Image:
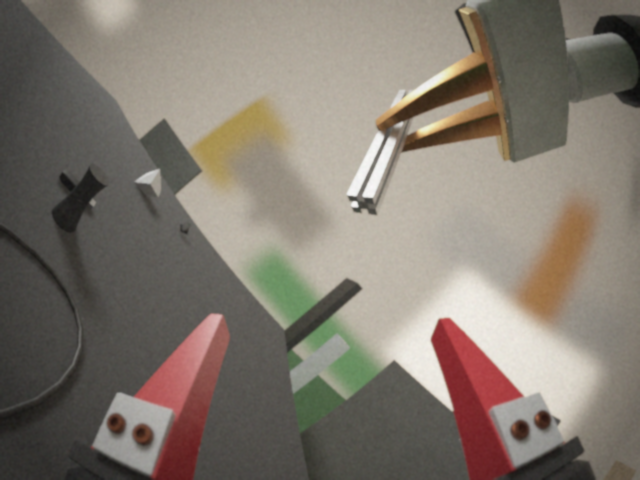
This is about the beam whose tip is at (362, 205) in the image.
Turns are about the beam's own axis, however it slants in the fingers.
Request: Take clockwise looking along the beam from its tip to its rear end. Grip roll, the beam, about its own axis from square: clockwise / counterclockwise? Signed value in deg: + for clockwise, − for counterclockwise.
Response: 13

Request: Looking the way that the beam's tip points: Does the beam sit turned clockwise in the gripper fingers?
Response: no

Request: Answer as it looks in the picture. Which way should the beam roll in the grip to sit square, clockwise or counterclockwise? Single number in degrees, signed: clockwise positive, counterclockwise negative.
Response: -13

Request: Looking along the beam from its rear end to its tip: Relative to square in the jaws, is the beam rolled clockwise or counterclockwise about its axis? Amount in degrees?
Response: counterclockwise, 13°

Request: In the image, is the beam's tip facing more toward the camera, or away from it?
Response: toward
